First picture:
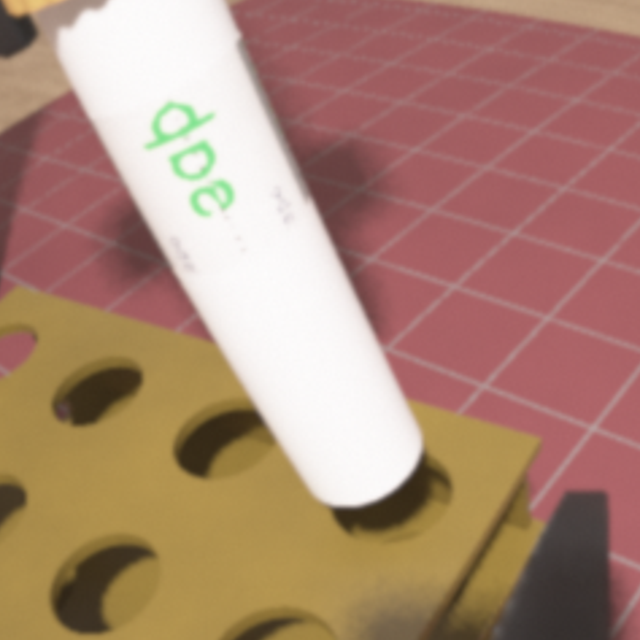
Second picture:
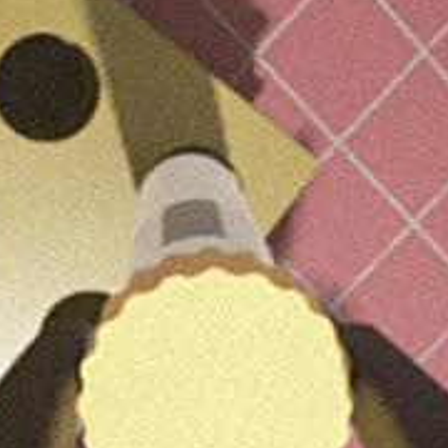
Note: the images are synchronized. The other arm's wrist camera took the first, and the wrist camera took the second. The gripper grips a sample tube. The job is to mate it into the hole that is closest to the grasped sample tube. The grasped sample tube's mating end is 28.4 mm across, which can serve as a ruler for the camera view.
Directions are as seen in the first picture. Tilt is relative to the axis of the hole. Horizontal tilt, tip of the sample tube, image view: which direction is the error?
Right
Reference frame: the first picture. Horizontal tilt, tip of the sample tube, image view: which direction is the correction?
Left
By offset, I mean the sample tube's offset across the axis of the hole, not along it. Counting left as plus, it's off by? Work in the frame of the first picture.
4 mm
